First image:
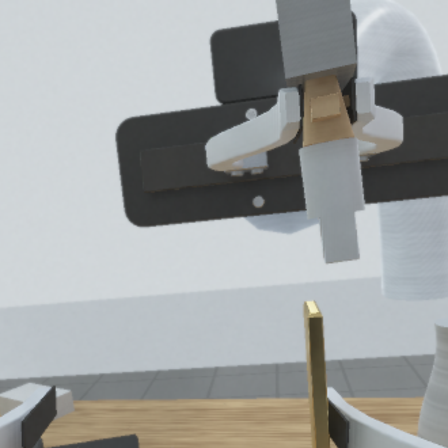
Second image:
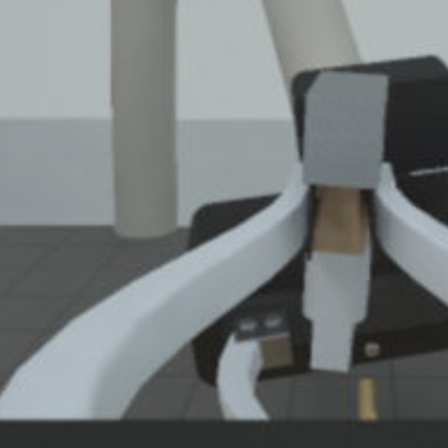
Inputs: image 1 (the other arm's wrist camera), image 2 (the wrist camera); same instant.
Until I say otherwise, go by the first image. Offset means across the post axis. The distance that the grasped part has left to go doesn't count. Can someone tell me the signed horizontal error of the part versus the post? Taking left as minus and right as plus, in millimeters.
+7 mm
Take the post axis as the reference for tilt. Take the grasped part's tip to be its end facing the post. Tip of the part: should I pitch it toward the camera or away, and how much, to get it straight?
Away, 3.0°
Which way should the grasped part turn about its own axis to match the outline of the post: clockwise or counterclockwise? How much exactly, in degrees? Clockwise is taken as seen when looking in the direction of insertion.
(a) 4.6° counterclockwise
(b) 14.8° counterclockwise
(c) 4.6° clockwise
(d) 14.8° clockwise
a
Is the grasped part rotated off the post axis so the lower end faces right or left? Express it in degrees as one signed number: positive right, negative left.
3.8
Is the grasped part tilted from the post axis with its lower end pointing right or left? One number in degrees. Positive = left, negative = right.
-3.8
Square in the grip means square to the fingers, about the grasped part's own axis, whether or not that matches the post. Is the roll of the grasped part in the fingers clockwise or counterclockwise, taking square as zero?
Clockwise
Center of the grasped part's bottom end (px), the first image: (340, 258)
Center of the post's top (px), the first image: (312, 306)
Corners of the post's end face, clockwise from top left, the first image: (304, 301), (315, 300), (320, 312), (309, 313)
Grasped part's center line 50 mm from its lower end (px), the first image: (313, 35)
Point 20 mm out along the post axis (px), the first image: (307, 223)
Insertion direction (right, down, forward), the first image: [0.11, 0.97, 0.22]
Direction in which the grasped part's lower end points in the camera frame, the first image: [0.16, 0.97, 0.16]
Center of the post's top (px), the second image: (367, 395)
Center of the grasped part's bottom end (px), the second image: (333, 345)
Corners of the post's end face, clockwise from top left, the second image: (360, 377), (372, 377), (375, 414), (362, 414)
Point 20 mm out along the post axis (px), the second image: (368, 305)
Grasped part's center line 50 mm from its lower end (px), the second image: (348, 115)
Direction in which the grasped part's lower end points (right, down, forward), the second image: [-0.06, 0.98, 0.18]
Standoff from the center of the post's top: 11 mm
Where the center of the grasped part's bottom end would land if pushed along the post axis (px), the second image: (333, 395)
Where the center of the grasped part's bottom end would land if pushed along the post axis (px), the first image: (342, 304)
